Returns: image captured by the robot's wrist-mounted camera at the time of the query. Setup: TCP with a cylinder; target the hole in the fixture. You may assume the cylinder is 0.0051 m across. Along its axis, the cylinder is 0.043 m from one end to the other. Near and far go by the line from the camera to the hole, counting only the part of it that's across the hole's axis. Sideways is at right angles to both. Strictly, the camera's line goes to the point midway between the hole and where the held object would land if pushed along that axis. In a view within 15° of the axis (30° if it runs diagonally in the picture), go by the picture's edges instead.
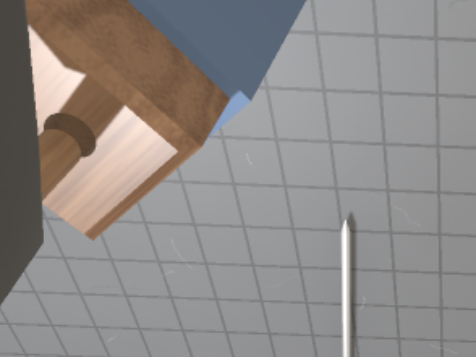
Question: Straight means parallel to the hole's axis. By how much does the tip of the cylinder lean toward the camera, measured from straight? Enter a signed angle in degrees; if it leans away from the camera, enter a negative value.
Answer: -4°
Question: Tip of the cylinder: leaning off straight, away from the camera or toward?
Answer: Away
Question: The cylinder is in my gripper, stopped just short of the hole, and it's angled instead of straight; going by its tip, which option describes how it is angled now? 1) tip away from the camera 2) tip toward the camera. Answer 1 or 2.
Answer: 1
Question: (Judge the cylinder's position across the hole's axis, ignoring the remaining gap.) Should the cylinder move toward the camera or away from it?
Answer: toward
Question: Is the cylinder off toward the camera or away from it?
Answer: away
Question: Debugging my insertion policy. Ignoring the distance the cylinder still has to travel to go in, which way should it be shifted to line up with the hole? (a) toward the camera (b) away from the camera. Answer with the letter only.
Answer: a
